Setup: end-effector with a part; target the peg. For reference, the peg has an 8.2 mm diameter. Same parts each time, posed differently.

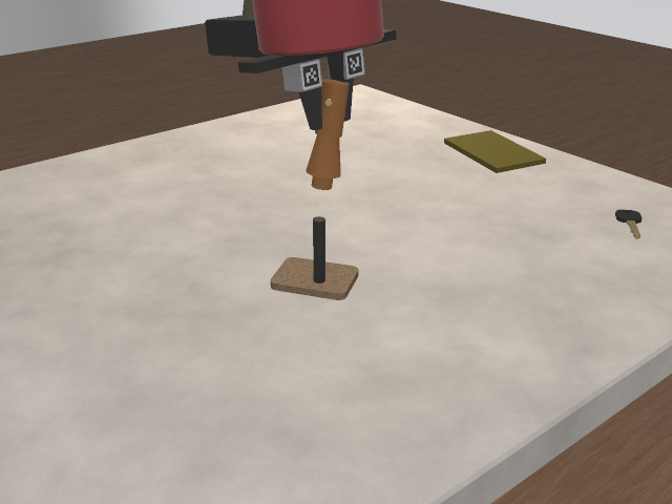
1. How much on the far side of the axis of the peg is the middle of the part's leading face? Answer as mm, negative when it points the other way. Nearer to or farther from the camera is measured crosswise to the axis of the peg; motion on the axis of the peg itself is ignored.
-1
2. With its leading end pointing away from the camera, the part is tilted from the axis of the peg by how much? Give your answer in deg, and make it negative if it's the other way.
-7
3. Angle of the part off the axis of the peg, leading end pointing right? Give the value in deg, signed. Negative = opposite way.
-7
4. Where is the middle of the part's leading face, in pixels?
(321, 187)
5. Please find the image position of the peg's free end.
(319, 219)
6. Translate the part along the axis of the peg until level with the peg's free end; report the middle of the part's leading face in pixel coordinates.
(321, 220)

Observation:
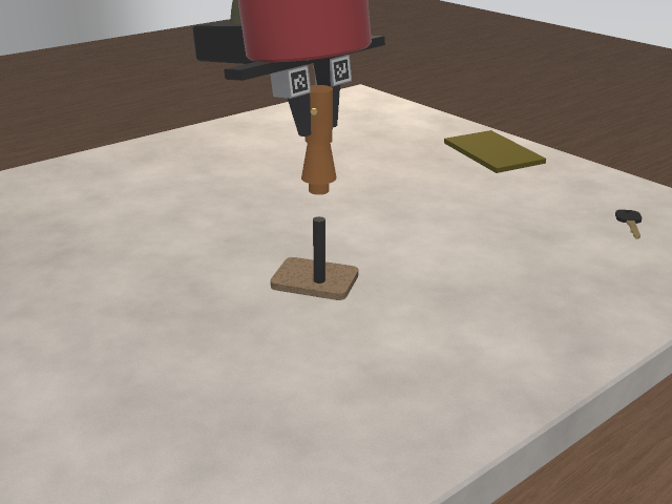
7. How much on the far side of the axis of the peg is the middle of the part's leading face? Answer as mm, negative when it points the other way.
0
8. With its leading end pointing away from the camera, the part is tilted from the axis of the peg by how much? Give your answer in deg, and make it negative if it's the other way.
0
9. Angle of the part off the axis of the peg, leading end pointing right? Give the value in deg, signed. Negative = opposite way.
0
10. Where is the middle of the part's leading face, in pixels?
(319, 190)
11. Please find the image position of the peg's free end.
(319, 219)
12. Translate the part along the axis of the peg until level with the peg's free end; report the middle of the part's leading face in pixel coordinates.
(319, 219)

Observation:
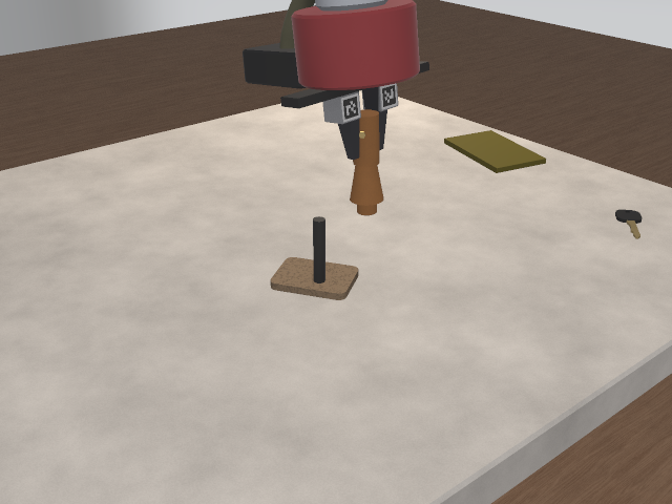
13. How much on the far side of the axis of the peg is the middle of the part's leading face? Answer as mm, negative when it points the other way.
+10
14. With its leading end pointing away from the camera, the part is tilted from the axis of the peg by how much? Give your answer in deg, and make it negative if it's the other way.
-2
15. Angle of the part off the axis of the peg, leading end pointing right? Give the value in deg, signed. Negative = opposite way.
+2
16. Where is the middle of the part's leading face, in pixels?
(366, 211)
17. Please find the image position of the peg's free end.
(319, 219)
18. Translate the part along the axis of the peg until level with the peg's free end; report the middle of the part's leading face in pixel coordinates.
(366, 213)

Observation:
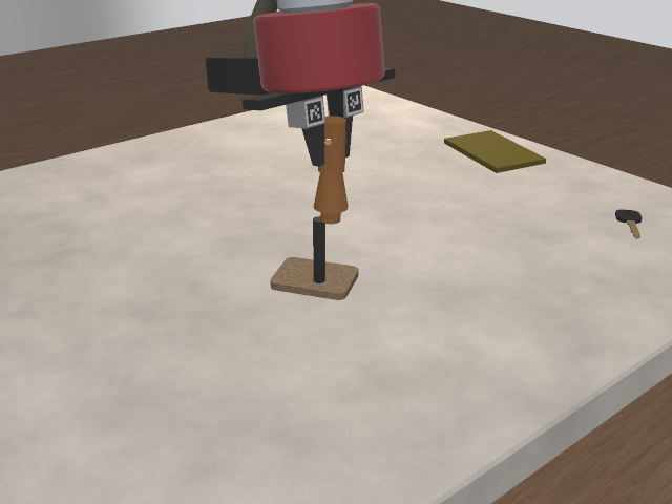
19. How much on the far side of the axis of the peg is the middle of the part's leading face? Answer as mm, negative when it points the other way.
-4
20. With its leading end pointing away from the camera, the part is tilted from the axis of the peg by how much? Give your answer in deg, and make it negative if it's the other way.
-2
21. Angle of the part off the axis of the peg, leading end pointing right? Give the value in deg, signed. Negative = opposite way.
-1
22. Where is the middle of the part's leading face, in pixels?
(330, 220)
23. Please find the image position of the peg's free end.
(319, 219)
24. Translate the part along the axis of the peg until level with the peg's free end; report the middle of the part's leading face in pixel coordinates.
(330, 221)

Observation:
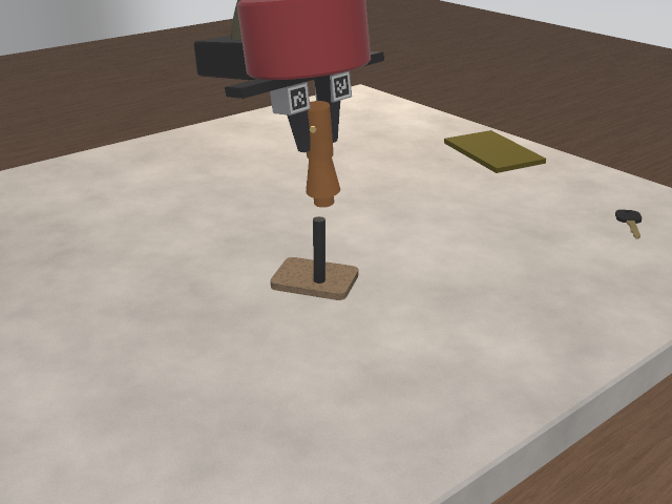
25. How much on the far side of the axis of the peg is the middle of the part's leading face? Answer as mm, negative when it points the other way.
+4
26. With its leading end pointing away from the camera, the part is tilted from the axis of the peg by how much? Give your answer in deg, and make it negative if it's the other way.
+4
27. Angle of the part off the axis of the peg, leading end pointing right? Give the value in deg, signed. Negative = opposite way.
+4
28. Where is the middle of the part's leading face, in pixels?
(324, 202)
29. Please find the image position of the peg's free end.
(319, 219)
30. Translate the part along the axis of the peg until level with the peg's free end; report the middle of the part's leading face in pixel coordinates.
(324, 216)

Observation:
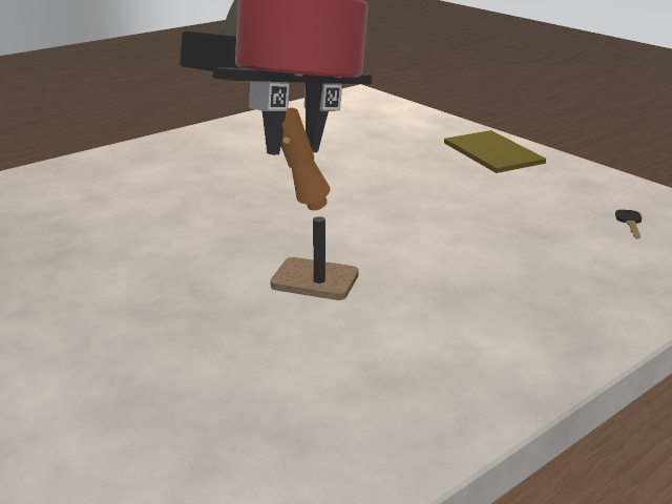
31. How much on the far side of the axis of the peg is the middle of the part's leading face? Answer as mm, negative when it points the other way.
-4
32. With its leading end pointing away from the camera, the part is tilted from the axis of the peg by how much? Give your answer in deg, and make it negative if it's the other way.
+10
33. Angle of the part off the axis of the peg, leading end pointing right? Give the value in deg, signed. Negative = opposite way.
+17
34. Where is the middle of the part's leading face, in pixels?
(317, 204)
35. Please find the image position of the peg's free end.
(319, 219)
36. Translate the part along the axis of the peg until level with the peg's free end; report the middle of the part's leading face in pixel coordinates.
(317, 221)

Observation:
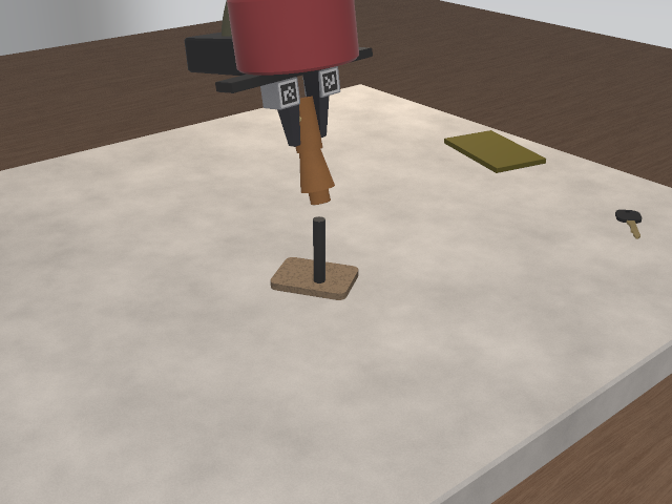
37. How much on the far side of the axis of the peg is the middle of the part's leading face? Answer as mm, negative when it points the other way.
-1
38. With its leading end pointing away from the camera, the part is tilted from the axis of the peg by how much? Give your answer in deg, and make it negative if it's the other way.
-14
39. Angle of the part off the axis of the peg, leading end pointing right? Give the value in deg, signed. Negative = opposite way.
+11
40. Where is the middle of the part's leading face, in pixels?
(320, 202)
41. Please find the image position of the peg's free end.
(319, 219)
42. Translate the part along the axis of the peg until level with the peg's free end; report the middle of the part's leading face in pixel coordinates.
(320, 219)

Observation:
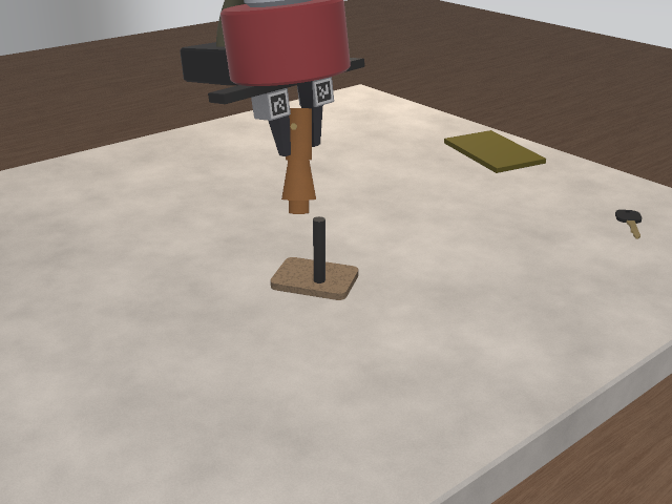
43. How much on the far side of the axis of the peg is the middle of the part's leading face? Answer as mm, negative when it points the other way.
0
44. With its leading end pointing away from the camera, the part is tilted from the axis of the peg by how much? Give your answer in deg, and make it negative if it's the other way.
-20
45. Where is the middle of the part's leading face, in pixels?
(299, 213)
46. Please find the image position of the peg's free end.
(319, 219)
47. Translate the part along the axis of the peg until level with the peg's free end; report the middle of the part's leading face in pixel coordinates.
(299, 219)
